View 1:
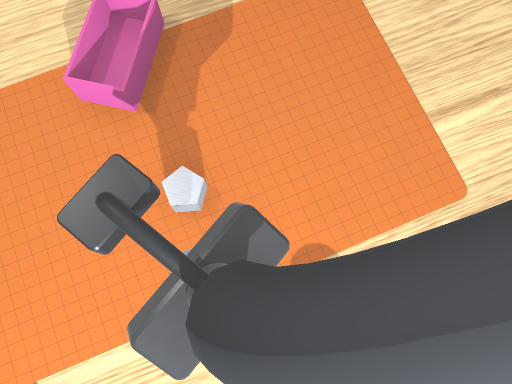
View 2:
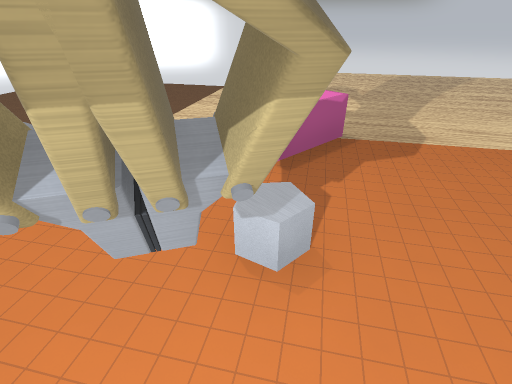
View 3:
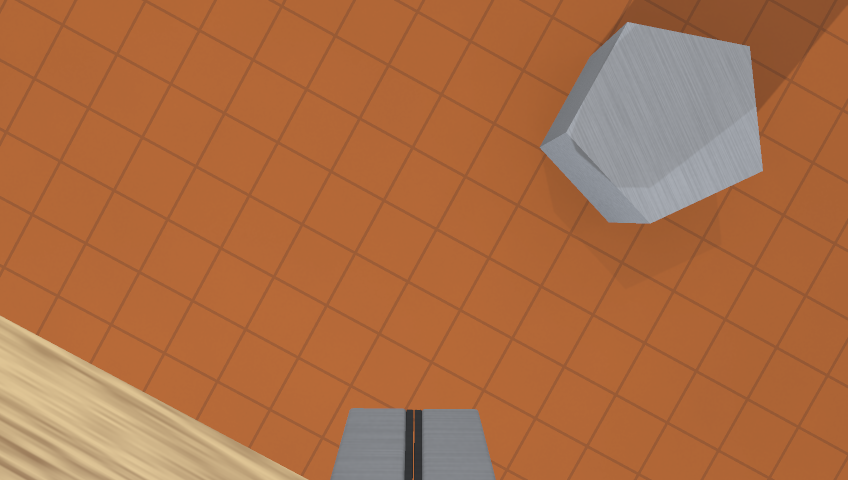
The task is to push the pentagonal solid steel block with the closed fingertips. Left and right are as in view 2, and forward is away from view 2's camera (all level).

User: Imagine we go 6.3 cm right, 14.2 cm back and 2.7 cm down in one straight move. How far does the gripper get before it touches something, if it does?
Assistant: All the way
